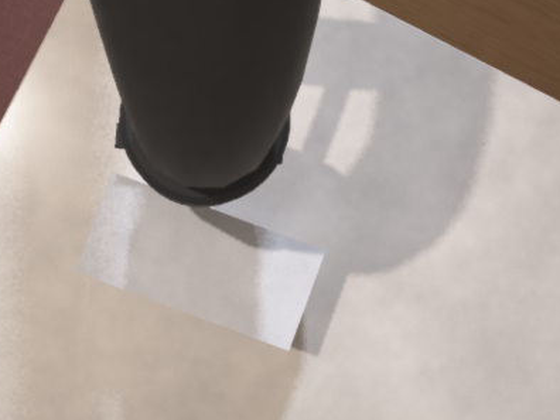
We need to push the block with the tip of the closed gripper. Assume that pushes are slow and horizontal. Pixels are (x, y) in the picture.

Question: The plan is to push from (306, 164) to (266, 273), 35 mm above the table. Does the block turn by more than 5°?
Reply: Yes
